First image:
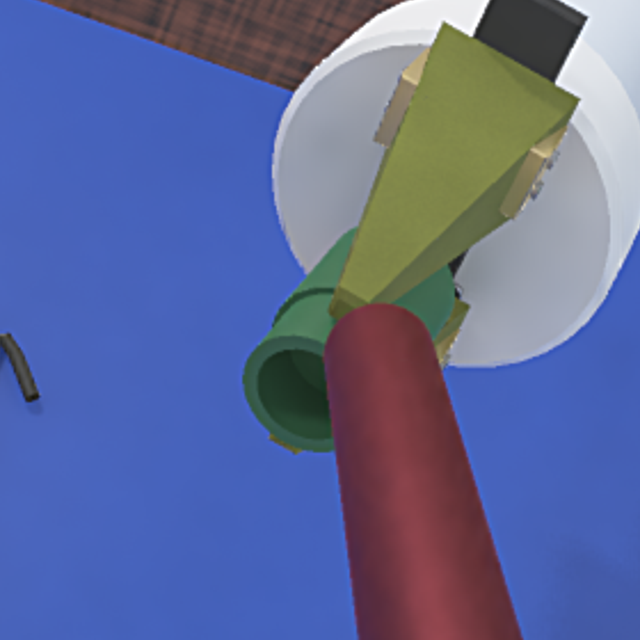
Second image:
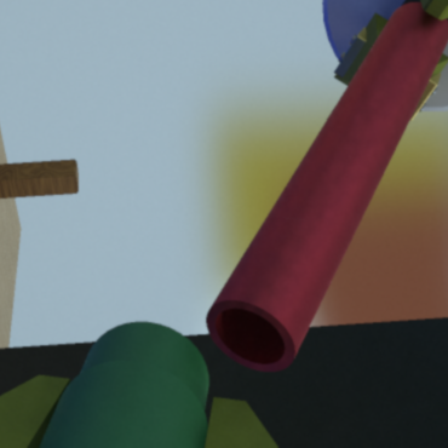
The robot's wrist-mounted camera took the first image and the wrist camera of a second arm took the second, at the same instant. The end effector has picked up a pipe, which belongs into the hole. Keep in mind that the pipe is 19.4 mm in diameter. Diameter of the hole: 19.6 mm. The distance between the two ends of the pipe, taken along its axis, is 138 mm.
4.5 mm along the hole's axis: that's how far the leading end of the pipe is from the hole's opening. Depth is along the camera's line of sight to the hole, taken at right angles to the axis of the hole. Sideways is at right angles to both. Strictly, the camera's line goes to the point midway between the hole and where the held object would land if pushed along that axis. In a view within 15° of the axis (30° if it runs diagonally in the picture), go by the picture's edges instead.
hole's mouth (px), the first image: (305, 395)
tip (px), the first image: (379, 354)
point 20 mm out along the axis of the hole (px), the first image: (260, 454)
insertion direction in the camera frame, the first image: [0.27, -0.48, 0.84]
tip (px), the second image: (249, 336)
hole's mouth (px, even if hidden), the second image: (146, 377)
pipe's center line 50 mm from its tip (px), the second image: (329, 191)
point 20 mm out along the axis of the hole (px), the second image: (161, 326)
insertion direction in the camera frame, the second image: [-0.14, 0.30, -0.94]
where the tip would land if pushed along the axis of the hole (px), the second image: (248, 348)
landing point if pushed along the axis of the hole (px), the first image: (388, 342)

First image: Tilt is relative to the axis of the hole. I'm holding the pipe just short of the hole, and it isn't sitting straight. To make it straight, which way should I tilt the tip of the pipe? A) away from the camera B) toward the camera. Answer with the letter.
B

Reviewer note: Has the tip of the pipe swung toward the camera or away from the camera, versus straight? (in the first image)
The tip has swung 22.3° away from the camera.

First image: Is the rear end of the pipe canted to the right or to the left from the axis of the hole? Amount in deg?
right, 15.6°

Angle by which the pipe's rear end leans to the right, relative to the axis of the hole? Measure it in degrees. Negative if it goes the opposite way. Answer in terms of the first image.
15.6

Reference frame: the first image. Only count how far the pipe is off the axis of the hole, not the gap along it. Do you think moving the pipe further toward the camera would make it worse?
Yes

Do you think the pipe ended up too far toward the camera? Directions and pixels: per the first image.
Yes

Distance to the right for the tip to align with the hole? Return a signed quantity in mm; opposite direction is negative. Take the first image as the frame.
-6.3

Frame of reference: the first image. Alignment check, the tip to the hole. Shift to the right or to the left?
left

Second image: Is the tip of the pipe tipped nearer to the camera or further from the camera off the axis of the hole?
further

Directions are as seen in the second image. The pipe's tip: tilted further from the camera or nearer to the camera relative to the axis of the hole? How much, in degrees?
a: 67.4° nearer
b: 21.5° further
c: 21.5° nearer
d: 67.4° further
b
